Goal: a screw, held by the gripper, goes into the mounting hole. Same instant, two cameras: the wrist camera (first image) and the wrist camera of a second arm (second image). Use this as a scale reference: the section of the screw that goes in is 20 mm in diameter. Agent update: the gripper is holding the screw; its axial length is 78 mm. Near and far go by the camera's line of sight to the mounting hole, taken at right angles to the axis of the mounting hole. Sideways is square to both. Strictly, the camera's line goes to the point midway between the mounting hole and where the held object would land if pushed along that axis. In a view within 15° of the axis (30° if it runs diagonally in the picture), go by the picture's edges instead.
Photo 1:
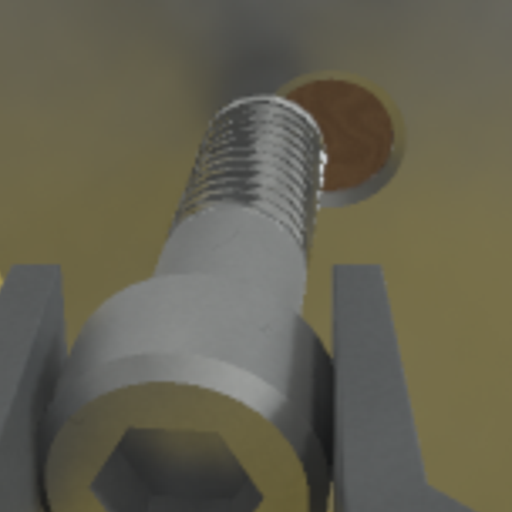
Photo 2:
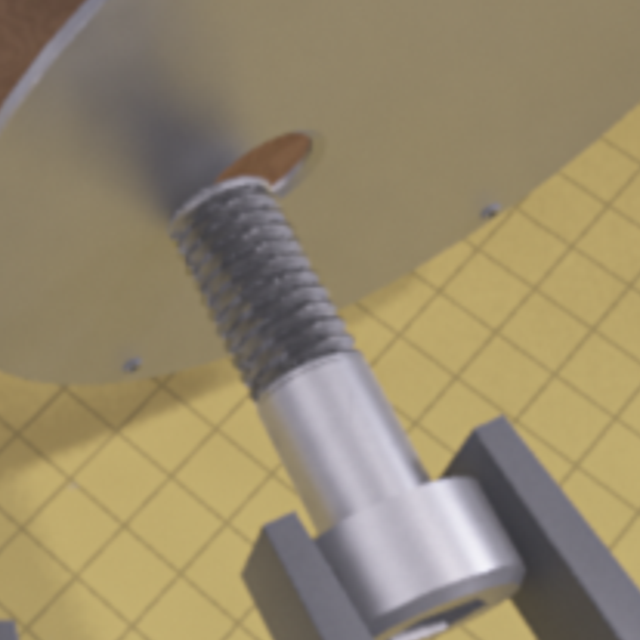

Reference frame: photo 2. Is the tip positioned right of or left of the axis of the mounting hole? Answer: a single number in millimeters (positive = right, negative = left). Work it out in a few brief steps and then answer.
Tip at (218, 208), mounting hole at (264, 177)
Gap along the axis ≈ 2.2 mm
Pushed straight in, it lands at (212, 199)
Its miss has a component of 56.1 px left
Scale that way ≈ 5.83 px/mm
Offset = 56.1 / 5.83 = 9.6 mm
Answer: -9.6

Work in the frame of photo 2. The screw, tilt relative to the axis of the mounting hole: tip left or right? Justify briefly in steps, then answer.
Tip at (218, 208)
50 mm back along its center line: (349, 459)
If it were straight, that would be at (373, 449)
The difference has a component of 25.2 px left
At about 6.39 px/mm, that's 25.2 / 6.39 = 3.9 mm
Its rear end leans asin(3.9 / 50) = 4° that way, so its tip points right
Answer: Right
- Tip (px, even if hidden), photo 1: (264, 148)
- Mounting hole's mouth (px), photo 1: (330, 140)
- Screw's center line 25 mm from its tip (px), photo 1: (244, 227)
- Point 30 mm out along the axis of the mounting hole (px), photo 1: (334, 235)
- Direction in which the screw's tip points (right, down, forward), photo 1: [0.08, -0.34, 0.94]
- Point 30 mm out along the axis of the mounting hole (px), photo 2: (355, 313)
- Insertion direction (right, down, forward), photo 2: [-0.41, -0.80, 0.44]
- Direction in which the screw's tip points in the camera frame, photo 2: [-0.34, -0.83, 0.44]
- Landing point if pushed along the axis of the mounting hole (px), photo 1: (265, 142)
